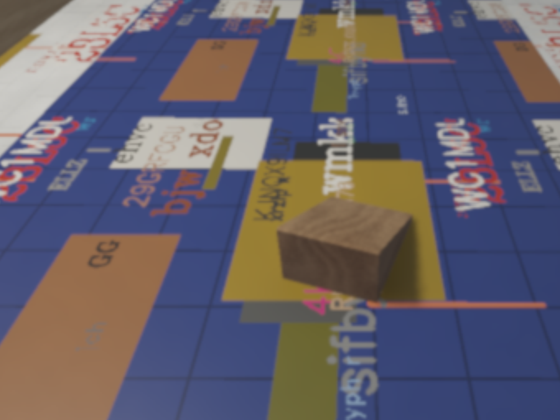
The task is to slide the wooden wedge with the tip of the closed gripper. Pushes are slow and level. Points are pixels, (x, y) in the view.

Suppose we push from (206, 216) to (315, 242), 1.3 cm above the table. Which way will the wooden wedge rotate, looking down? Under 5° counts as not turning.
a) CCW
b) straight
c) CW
a
